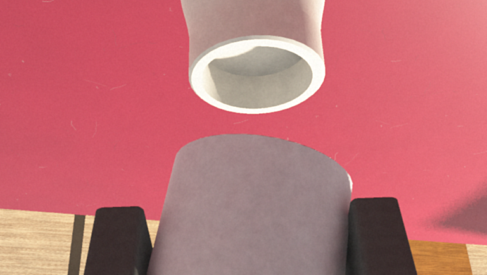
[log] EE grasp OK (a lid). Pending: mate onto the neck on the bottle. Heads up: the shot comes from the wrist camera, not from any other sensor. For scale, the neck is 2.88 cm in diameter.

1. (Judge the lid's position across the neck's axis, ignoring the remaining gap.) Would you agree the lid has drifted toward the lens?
Yes

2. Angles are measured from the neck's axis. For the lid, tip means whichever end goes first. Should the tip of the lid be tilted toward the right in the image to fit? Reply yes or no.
no

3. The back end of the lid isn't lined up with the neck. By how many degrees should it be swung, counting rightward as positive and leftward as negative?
+11°

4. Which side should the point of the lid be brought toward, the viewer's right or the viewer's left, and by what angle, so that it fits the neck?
The viewer's left, 11°
